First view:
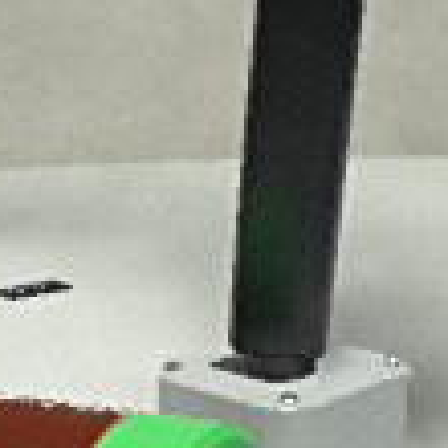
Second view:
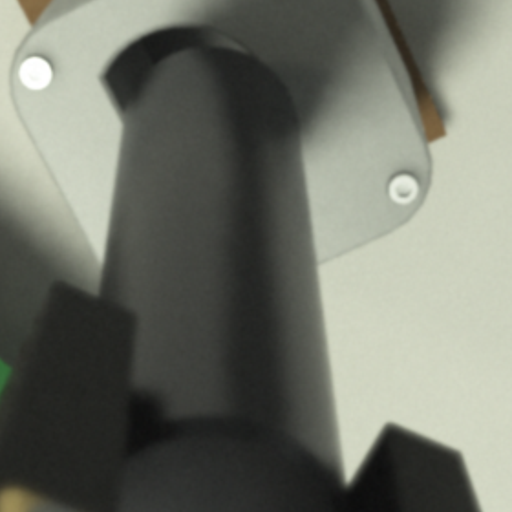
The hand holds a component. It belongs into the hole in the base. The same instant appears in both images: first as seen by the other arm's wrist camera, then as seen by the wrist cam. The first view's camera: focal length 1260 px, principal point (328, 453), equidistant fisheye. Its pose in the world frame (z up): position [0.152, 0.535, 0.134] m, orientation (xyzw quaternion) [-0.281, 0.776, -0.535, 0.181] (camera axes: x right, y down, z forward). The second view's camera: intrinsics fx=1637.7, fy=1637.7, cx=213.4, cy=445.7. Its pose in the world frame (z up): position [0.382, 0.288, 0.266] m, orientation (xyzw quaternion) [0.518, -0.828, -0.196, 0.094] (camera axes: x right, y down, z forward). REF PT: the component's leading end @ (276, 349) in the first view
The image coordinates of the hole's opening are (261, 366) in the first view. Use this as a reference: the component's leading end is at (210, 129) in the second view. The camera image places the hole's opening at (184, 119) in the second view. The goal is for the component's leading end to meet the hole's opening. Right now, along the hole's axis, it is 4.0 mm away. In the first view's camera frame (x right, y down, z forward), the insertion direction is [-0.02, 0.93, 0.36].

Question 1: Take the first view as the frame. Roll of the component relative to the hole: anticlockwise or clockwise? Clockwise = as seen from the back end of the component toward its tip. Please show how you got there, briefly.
Across its tip, its midline runs from (232, 344) to (321, 353)
Matched to the hole, that would run from (243, 336) to (310, 362)
So it's rolled about 38° anticlockwise
=> Anticlockwise

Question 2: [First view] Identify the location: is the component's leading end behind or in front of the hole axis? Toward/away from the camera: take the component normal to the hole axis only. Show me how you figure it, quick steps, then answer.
The first view: tip at (276, 349), hole at (261, 366)
The second view: tip at (210, 129), hole at (184, 119)
Let g be the gap along the axis, d the offset away from the first view's camera, and s the offset to the right in the first view
s ≈ 3.6 mm
In the first view it looks 4.1 mm out along the axis: 0.95 g + 0.3 d = 4.1
In the second view it looks 0.4 mm out along the axis: 0.24 g - 0.96 d + 0.12 s = 0.4
Solving: g = 4.0 mm, d = 1.0 mm
=> Behind

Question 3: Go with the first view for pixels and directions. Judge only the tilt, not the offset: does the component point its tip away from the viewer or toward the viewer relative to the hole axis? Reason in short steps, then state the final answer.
If it were straight, the component would be seen about 73° from end-on
It's seen about 69° from end-on
Its back end leans 73 - 69 = 4° toward the viewer, so its tip points away from the viewer
=> Away

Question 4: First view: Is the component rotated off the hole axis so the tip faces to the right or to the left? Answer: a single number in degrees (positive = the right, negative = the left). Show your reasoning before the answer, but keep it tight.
Tip at (276, 349)
50 mm back along its center line: (296, 139)
If it were straight, that would be at (278, 136)
The difference has a component of 17.7 px to the right
At about 4.49 px/mm, that's 17.7 / 4.49 = 3.9 mm
Its back end leans asin(3.9 / 50) = 4° that way, so its tip points to the left
=> -4
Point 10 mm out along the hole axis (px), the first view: (261, 325)
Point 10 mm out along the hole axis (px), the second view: (179, 137)
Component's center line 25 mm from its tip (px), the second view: (210, 200)
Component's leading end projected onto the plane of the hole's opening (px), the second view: (212, 122)
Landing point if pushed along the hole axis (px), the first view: (276, 365)
